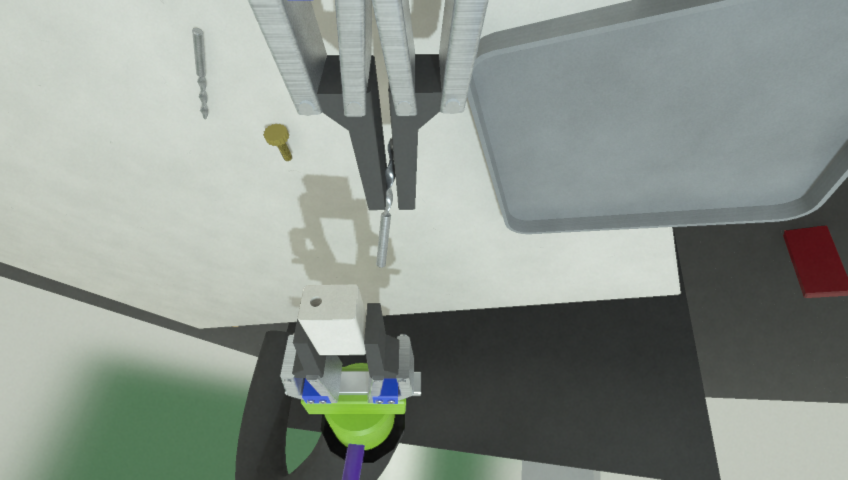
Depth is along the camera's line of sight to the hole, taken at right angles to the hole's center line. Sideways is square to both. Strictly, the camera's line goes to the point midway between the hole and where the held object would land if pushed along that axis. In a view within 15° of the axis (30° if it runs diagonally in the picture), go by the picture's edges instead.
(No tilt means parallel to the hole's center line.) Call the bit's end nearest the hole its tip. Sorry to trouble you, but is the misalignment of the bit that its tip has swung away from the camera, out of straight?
No

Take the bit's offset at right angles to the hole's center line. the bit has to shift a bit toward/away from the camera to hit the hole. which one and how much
toward, 5 mm

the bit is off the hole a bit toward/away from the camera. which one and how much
away, 5 mm

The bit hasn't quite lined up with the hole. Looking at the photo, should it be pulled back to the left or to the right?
It should be pulled back to the left.

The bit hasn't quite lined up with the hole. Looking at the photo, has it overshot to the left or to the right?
It has overshot to the right.

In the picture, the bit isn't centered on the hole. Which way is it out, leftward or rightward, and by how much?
Rightward, 34 mm

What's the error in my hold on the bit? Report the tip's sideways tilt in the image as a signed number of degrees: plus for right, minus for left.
-16°

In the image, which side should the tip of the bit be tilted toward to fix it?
Right

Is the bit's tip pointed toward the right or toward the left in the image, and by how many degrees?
Toward the left, 16°
